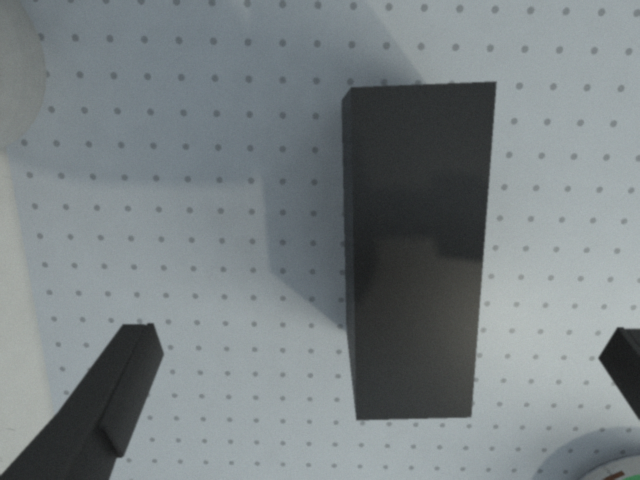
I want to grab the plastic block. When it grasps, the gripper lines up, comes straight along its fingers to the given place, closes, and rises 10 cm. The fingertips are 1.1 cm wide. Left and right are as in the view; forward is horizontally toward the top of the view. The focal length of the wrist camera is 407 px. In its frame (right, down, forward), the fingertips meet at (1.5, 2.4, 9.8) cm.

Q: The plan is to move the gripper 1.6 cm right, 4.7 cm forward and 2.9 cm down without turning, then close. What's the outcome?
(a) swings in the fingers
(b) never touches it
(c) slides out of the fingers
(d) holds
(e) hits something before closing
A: d
